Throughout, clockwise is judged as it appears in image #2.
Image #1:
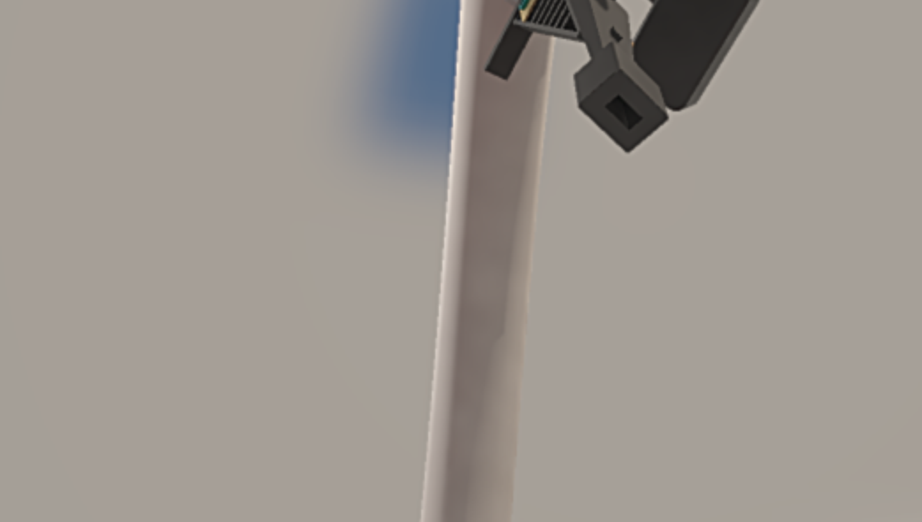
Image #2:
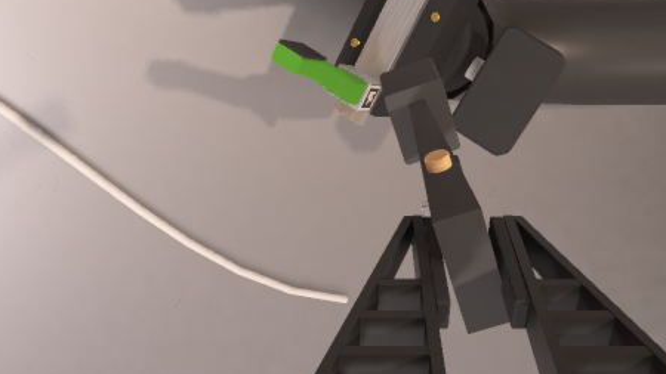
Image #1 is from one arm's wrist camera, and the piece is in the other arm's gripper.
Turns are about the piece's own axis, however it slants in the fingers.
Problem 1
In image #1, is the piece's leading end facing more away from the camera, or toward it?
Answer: Toward

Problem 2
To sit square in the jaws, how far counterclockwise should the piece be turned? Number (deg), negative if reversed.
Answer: -18
